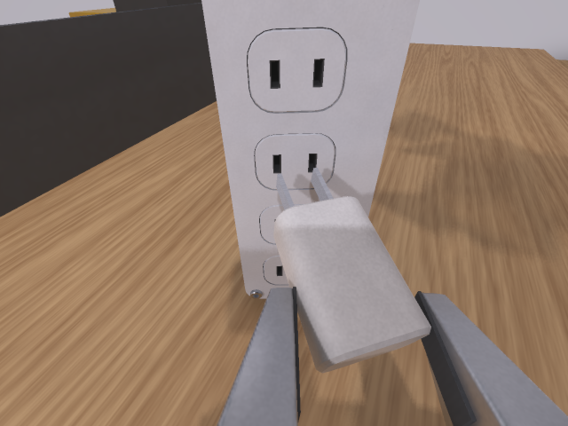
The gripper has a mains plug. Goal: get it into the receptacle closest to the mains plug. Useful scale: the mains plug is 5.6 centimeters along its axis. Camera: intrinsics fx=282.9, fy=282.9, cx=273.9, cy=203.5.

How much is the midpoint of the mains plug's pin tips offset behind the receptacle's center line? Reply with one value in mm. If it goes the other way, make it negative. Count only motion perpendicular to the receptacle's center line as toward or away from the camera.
0.9
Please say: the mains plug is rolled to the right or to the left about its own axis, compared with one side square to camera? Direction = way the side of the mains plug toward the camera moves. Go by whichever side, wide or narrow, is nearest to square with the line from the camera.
Right
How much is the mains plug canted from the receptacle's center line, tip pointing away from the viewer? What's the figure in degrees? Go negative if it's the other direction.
-17
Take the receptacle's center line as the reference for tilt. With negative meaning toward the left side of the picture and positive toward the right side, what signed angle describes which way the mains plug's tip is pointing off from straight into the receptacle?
-12°
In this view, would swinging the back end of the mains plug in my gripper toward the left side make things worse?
No
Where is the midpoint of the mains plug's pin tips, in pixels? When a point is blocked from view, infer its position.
[296, 176]
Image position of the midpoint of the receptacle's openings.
[294, 163]
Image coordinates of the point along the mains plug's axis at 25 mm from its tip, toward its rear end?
[323, 238]
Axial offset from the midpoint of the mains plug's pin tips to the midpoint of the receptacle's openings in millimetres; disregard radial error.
6.9 mm
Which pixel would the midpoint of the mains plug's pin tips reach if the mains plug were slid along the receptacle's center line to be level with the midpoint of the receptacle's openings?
[294, 166]
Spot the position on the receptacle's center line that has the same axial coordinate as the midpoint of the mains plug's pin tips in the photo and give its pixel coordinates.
[296, 174]
